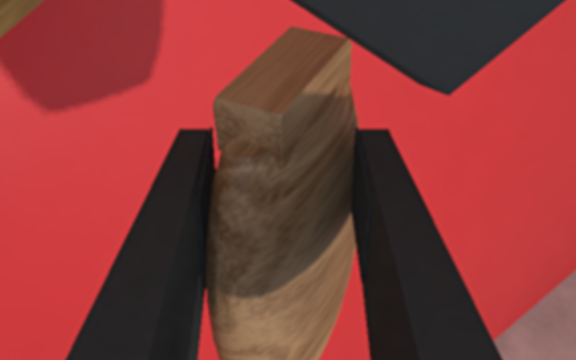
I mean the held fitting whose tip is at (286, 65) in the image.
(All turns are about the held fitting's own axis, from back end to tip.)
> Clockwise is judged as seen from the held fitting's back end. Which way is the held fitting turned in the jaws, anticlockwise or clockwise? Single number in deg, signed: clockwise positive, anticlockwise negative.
-28

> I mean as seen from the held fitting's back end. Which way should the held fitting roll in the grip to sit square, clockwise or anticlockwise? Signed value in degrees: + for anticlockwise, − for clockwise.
-28

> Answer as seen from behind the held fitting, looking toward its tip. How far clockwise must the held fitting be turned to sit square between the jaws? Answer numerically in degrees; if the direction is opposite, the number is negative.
+28
